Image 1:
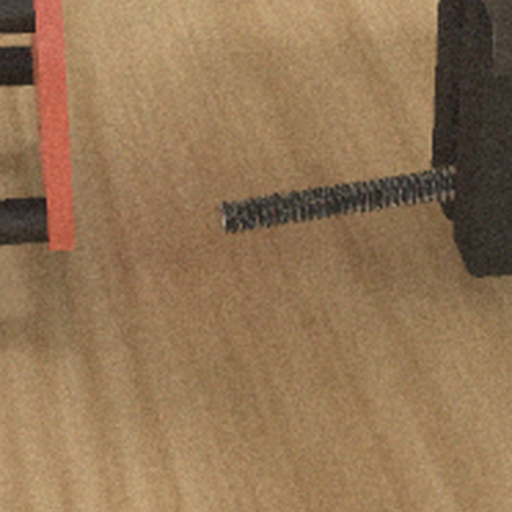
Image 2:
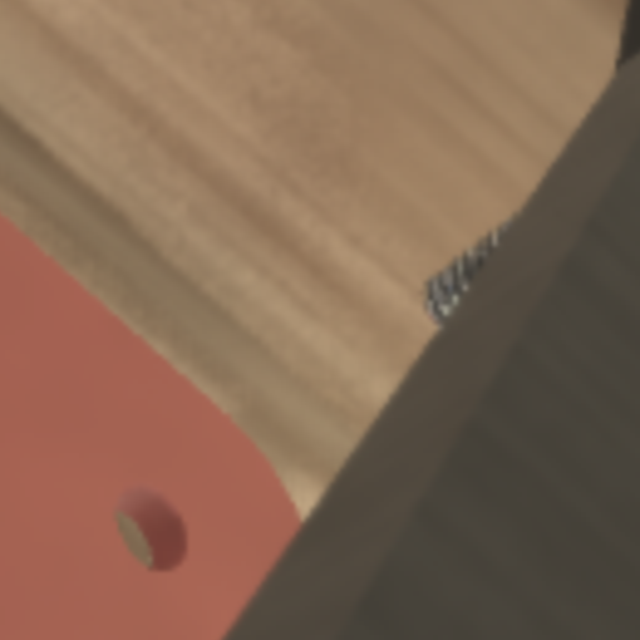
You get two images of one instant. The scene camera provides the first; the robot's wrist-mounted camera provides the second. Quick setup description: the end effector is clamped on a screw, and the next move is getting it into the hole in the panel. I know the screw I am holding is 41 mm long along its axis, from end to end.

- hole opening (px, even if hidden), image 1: [66, 139]
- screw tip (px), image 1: [218, 219]
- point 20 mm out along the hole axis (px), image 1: [247, 129]
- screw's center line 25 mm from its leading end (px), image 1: [433, 185]
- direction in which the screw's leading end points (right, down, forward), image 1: [-0.97, 0.16, -0.18]
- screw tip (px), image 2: [445, 309]
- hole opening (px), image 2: [152, 527]
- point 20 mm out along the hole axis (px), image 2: [427, 346]
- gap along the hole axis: 16.3 mm
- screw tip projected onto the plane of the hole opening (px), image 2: [235, 448]
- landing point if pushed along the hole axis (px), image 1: [71, 228]

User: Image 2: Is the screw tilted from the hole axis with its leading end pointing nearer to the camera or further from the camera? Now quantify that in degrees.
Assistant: further, 5°

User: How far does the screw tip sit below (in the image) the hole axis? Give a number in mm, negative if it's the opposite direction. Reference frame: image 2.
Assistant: -1.2

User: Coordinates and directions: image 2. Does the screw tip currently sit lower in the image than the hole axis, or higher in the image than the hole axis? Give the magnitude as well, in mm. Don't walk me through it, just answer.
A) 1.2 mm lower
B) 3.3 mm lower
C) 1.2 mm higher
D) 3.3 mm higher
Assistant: C

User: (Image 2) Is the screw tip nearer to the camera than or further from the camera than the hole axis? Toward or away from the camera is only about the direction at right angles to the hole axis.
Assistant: further

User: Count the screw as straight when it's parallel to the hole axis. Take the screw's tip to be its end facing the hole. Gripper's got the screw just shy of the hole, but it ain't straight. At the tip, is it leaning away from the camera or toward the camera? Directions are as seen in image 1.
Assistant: Toward
